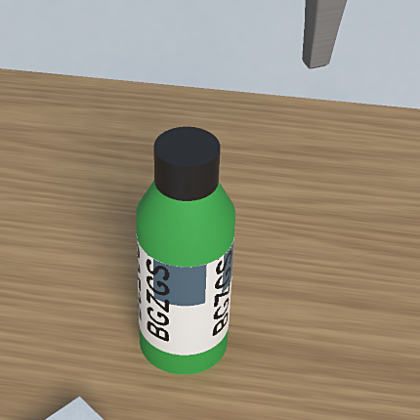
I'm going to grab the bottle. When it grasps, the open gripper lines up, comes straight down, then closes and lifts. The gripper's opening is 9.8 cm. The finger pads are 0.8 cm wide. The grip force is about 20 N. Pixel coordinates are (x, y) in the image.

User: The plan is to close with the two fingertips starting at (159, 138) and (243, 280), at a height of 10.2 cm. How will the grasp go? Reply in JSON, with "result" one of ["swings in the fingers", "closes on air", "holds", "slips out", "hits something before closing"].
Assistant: {"result": "holds"}
